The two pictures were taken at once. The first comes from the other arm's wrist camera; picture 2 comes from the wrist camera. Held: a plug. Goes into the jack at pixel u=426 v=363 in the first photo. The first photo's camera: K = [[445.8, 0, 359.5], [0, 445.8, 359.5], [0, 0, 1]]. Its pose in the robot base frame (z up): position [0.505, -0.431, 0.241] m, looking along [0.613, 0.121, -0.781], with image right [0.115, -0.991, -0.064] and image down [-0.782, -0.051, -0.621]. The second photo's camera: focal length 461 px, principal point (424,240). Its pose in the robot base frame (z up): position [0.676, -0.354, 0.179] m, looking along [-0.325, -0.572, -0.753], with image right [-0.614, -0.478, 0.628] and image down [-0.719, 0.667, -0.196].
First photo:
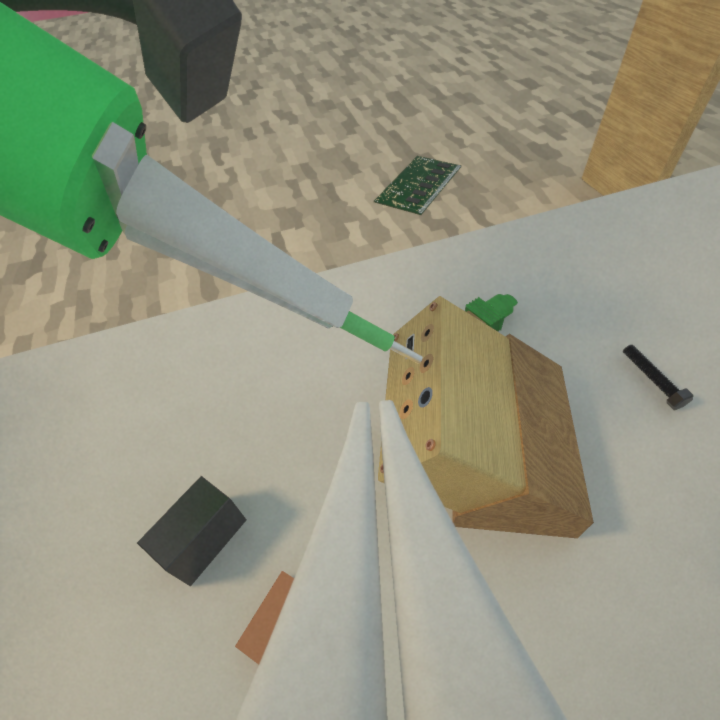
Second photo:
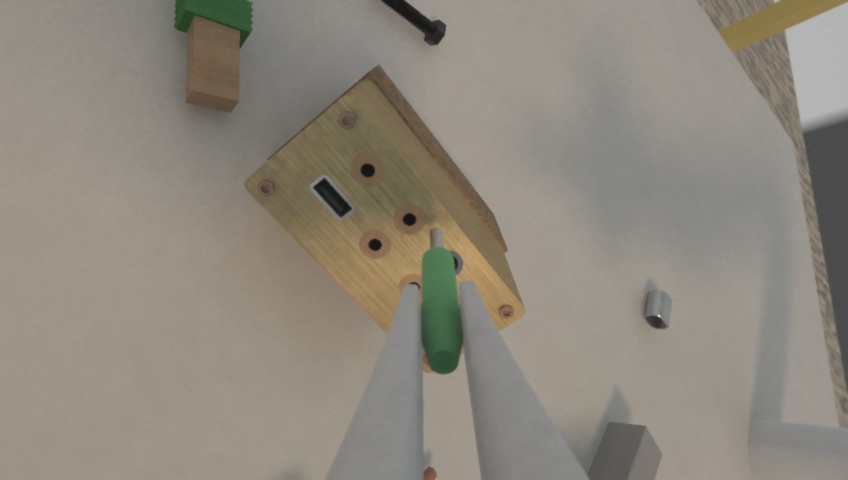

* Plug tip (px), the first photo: (420,360)
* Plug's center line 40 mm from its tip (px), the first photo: (346,320)
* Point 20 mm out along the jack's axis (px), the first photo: (392,345)
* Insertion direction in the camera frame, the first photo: [0.83, 0.42, 0.38]
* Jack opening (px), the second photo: (409,219)
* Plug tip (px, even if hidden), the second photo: (436,233)
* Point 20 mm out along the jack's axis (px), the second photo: (407,247)
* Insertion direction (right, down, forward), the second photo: [0.00, -0.41, 0.91]
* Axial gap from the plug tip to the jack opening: 0.80 cm
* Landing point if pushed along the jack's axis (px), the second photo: (435,222)
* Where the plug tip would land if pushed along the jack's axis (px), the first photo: (433,367)
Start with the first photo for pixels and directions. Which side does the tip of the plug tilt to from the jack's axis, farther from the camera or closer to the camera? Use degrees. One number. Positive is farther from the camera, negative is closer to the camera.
0
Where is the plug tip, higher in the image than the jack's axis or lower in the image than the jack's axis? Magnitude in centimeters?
Lower, 0.01 cm
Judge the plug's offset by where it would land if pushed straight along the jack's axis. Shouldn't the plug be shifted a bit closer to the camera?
No
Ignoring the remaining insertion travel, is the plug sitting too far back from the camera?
No.
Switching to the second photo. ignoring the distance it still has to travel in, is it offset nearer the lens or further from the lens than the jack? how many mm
further from the lens, 1.1 mm
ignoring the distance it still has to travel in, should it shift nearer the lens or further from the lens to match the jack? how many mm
nearer the lens, 1.1 mm
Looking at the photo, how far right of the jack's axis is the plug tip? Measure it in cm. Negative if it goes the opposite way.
0.79
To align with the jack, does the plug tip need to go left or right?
Left
